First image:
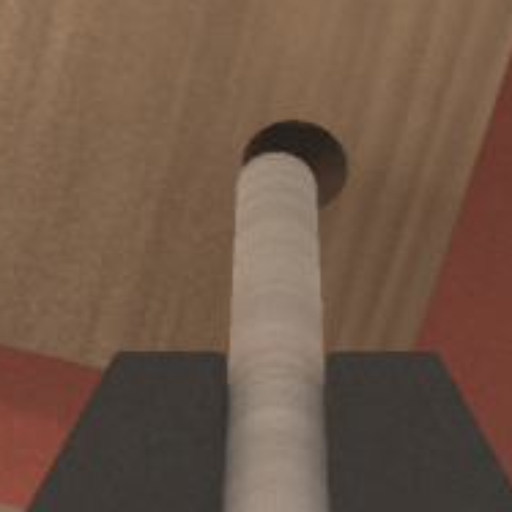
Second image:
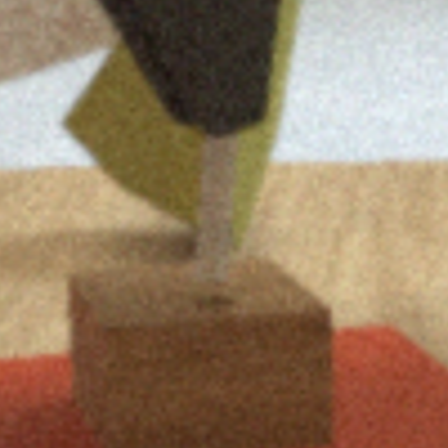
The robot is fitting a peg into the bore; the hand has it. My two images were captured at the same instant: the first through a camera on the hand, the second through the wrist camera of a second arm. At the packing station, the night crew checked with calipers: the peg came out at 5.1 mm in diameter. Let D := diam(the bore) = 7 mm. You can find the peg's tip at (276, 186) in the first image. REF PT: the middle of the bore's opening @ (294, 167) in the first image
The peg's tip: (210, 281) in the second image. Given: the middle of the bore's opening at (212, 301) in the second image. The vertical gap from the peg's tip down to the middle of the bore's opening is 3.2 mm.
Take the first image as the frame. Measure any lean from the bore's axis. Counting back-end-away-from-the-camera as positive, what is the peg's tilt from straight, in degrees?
-5 degrees
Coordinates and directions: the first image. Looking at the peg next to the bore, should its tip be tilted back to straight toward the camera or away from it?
Its tip should be tilted back toward the camera.
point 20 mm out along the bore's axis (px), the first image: (273, 336)
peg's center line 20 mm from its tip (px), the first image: (276, 337)
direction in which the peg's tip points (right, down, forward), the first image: [0.00, -0.32, 0.95]
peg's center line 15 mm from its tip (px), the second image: (217, 189)
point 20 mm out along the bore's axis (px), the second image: (208, 178)
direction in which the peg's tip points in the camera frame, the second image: [-0.07, 0.94, 0.34]
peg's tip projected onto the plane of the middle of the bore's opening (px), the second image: (211, 300)
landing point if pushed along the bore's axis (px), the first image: (279, 163)
